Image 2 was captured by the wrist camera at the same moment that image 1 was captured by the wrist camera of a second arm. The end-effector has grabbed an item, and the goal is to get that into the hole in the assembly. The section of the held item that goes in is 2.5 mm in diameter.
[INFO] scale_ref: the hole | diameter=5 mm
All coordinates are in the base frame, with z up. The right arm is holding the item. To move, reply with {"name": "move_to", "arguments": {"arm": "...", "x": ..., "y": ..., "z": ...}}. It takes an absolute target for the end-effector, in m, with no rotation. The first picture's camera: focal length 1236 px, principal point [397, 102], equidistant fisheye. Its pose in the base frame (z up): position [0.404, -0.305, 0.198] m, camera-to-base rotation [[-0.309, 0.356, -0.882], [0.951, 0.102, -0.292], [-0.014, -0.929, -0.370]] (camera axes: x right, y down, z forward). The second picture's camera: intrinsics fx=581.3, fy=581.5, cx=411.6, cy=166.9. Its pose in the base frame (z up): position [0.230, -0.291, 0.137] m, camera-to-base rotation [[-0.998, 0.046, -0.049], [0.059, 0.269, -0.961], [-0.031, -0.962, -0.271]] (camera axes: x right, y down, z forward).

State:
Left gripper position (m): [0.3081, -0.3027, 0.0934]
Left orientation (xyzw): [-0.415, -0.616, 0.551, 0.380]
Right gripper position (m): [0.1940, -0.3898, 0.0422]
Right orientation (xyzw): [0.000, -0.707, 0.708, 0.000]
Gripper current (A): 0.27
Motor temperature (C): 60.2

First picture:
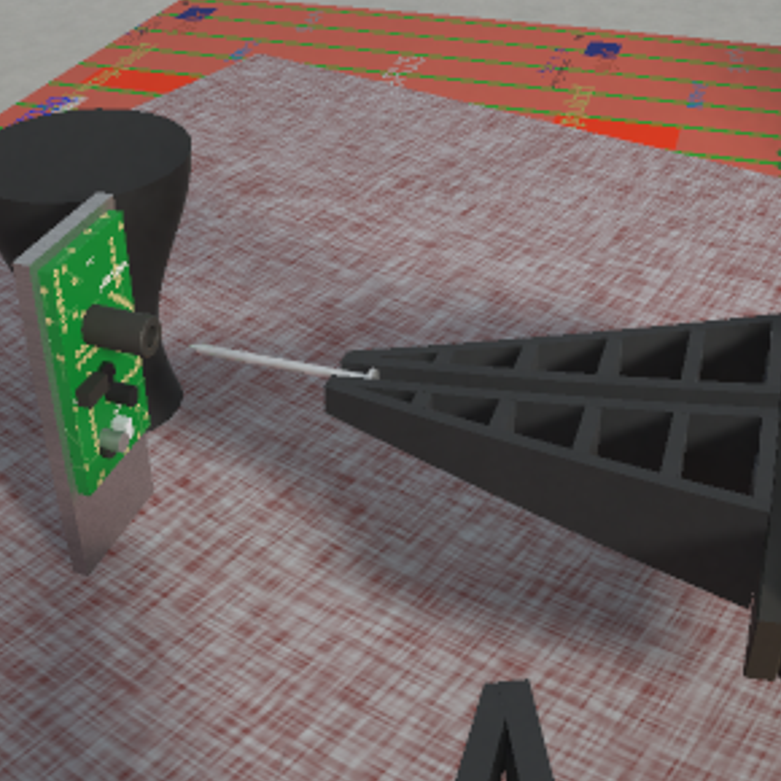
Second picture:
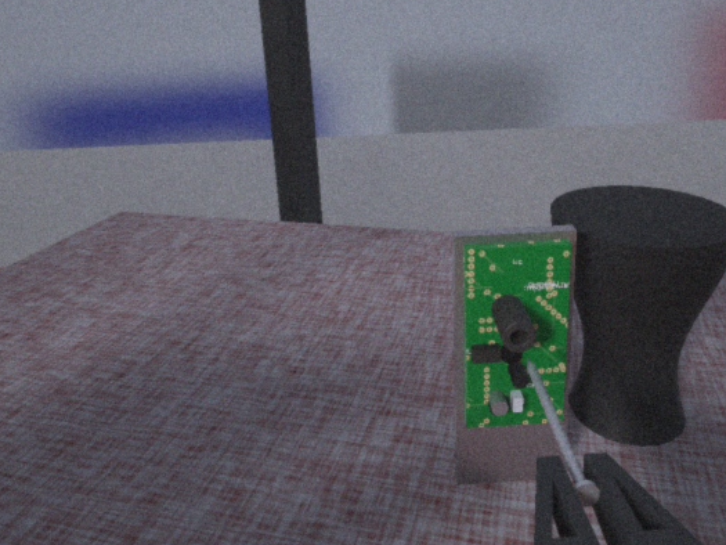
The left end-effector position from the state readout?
[0.3081, -0.3027, 0.0934]

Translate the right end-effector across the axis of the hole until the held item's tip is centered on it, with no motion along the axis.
{"name": "move_to", "arguments": {"arm": "right", "x": 0.1940, "y": -0.3898, "z": 0.0428}}
